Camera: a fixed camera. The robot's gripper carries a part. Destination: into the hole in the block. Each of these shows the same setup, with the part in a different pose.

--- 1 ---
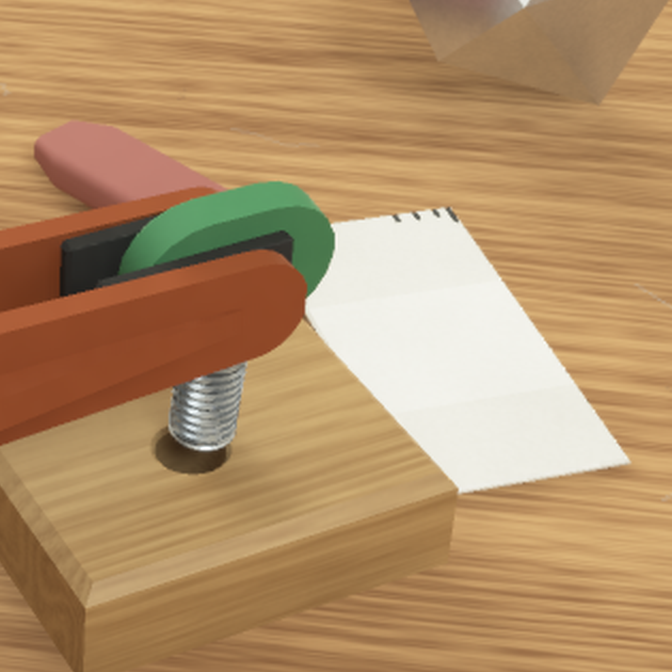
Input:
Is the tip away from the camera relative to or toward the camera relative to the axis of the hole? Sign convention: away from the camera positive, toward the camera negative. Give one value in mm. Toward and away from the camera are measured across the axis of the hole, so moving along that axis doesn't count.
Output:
+2
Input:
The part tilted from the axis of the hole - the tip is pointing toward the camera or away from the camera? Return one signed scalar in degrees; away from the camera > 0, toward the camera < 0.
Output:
+5
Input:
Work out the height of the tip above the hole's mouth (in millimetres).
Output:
1 mm

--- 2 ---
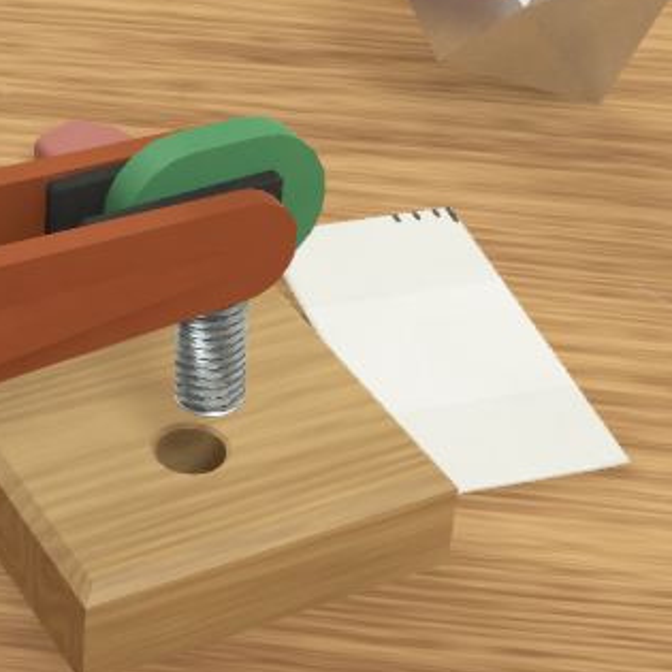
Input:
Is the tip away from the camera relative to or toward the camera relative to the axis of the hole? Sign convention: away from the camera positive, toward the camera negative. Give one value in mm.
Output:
-3
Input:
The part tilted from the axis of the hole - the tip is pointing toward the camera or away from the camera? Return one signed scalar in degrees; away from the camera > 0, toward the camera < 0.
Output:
-3
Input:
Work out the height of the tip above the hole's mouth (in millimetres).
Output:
10 mm

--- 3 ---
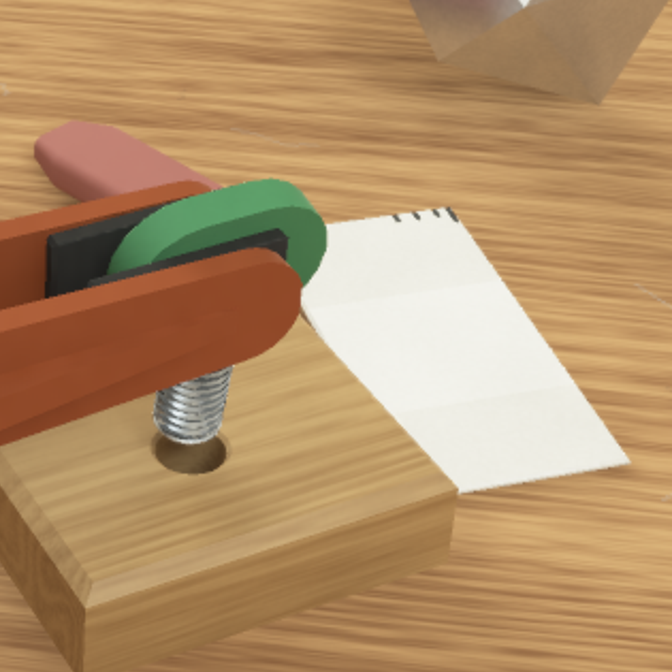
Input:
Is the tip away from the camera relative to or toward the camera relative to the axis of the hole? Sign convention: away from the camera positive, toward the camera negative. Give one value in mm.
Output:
-1
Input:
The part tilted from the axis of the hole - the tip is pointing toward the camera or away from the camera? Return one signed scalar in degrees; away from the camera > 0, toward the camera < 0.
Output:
+9
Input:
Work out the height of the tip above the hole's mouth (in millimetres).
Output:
5 mm

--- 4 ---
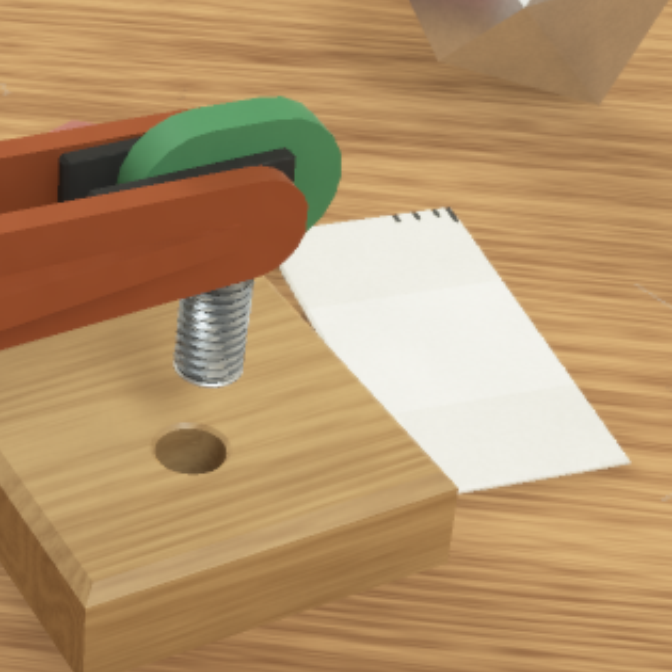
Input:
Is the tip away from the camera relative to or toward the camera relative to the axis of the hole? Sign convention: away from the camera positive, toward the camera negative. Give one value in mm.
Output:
-1
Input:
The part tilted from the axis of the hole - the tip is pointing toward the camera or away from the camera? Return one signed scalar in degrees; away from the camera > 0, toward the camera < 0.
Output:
0
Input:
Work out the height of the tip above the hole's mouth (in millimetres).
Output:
12 mm

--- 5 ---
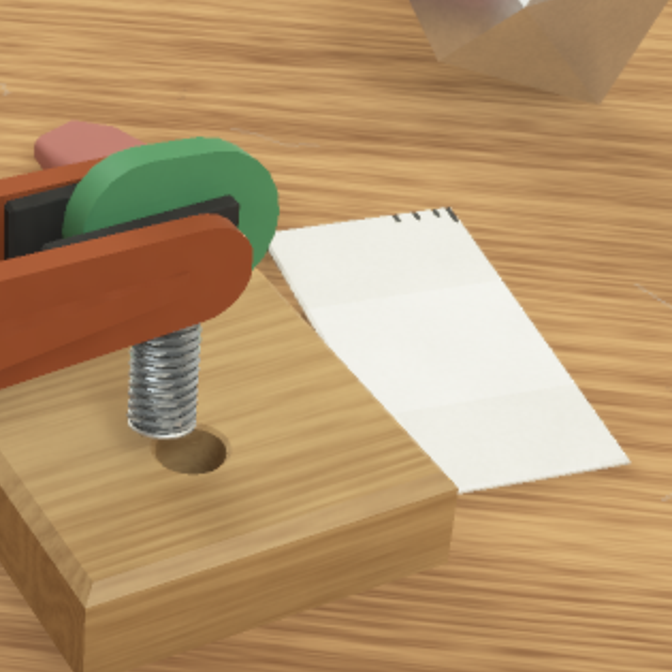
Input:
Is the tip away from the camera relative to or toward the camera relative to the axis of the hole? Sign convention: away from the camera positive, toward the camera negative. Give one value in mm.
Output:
-1
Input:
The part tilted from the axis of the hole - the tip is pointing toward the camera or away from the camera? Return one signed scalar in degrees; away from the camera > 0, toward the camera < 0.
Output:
-11
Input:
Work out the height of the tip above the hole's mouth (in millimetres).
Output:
4 mm

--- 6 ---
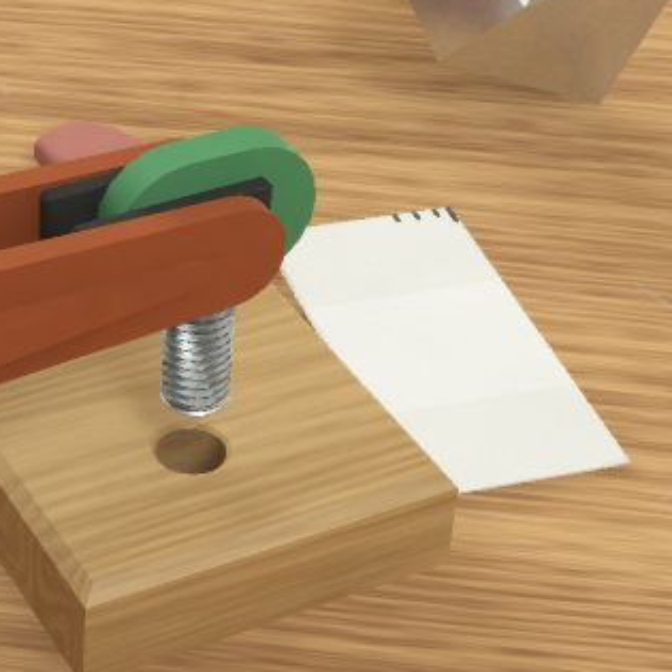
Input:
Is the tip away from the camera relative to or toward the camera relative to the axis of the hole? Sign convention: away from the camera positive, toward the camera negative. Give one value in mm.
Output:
0
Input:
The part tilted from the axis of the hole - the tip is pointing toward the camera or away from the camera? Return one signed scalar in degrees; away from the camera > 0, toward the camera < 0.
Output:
0
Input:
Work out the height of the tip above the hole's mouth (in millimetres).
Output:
7 mm

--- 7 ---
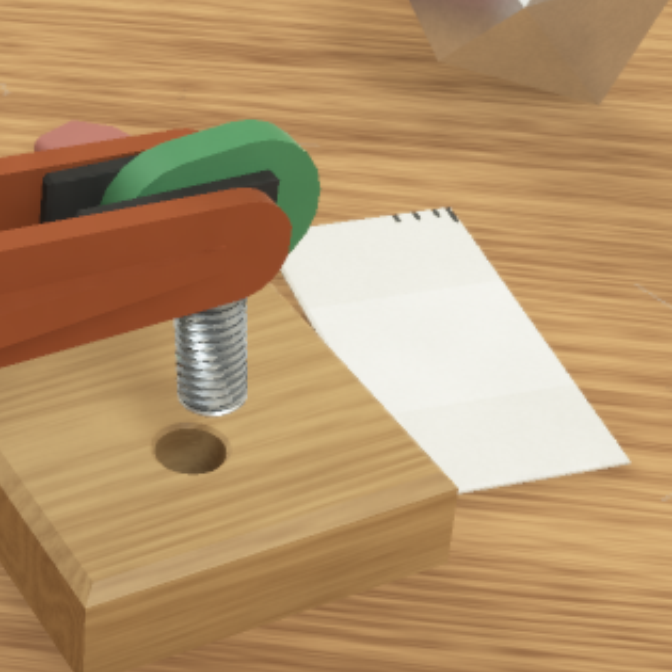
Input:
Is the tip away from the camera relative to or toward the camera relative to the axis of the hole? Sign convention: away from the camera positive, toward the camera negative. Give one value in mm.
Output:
-3
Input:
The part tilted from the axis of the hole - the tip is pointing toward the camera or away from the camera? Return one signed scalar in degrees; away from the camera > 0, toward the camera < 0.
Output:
+1
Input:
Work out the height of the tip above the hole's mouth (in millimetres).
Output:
10 mm
